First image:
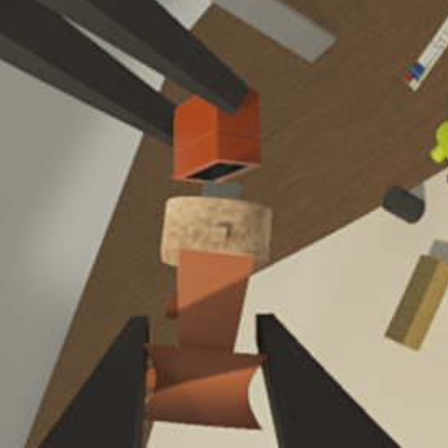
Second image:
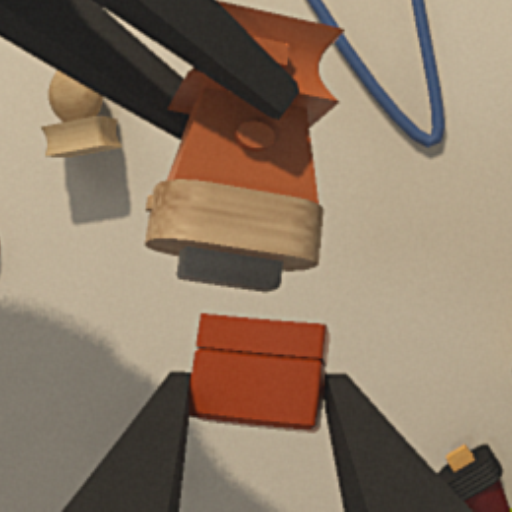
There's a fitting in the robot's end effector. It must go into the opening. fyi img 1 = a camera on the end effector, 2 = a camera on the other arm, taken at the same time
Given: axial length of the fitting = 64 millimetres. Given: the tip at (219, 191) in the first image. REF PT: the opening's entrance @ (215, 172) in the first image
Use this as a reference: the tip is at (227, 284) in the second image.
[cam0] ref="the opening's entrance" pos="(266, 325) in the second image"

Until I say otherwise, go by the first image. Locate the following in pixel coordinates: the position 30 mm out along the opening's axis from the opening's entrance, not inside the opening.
(215, 271)
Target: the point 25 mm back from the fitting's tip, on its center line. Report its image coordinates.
(211, 278)
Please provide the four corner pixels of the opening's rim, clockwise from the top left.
(183, 178), (219, 162), (250, 165), (212, 181)
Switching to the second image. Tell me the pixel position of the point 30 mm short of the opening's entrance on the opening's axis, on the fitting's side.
(281, 205)
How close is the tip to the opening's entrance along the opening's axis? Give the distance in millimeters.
8.1 mm
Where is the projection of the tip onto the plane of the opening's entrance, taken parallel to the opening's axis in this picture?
(222, 318)
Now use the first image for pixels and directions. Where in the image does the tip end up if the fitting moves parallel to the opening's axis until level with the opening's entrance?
(219, 164)
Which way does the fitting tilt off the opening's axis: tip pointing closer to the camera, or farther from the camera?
Farther
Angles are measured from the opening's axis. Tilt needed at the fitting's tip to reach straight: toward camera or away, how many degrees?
Toward, 3°
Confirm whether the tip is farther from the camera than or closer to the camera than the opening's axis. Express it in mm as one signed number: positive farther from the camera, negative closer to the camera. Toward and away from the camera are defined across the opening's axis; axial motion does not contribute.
-10.4
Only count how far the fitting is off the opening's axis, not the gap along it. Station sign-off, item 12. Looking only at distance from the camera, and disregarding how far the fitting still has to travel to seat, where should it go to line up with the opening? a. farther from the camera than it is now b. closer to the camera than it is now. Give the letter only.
a
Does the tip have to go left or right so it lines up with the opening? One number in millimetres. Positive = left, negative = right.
1.1
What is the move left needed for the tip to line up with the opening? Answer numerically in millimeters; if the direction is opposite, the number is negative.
1.1
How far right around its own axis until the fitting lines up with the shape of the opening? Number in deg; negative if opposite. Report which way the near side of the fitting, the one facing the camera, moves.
25
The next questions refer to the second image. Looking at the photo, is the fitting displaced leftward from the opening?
Yes
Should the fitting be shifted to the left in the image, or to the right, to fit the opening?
It should be shifted to the right.
